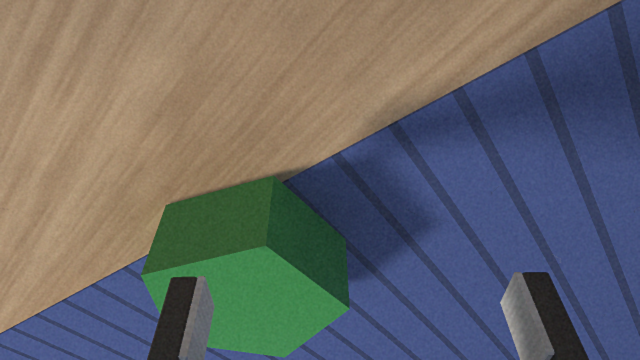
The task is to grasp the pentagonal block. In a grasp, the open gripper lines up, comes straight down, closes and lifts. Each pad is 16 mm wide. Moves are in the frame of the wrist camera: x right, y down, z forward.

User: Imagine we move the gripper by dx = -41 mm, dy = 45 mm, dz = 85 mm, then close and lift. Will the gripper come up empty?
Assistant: Yes.

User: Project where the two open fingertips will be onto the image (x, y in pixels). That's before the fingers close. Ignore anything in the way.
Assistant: [170, 338] and [351, 336]

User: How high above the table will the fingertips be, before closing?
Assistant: 22 mm
